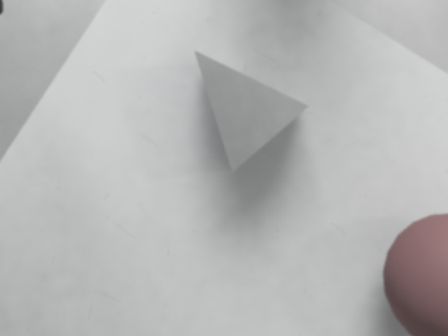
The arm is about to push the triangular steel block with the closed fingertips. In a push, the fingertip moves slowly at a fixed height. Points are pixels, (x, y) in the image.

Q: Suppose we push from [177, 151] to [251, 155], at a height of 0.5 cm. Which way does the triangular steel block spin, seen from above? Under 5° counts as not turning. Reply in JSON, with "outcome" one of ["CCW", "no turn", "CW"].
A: {"outcome": "CCW"}
